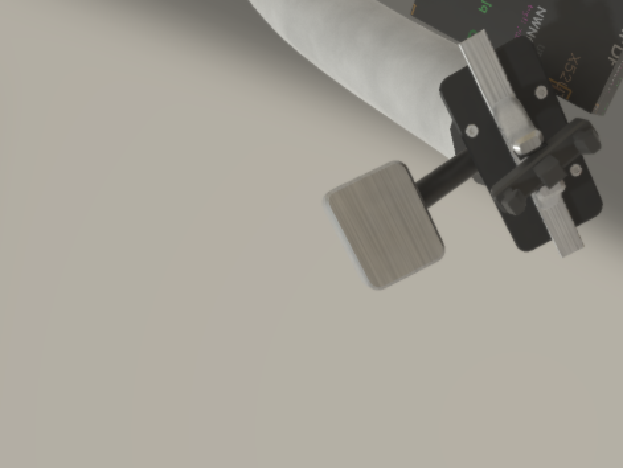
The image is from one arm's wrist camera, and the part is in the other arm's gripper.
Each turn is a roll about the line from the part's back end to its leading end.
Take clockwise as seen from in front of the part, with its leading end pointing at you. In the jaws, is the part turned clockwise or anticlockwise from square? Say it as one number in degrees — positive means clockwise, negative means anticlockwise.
-11
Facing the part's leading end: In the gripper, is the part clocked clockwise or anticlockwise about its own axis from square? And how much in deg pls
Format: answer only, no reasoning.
11° anticlockwise
